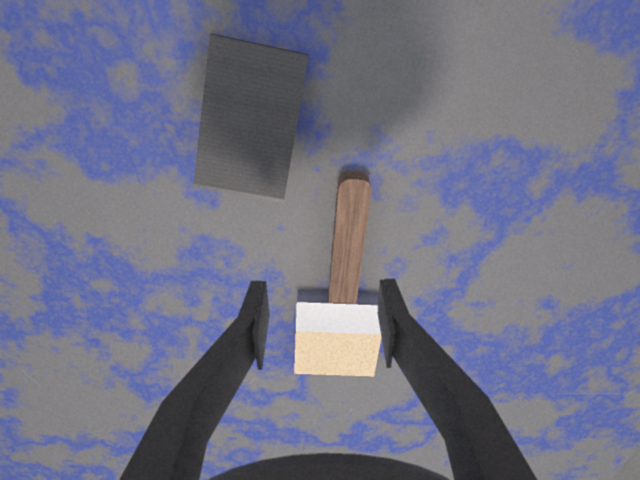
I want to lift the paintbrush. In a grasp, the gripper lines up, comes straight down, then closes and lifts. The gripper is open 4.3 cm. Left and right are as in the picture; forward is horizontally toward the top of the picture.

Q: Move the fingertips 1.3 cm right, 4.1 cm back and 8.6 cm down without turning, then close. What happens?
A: It's held firmly, and lifts cleanly.
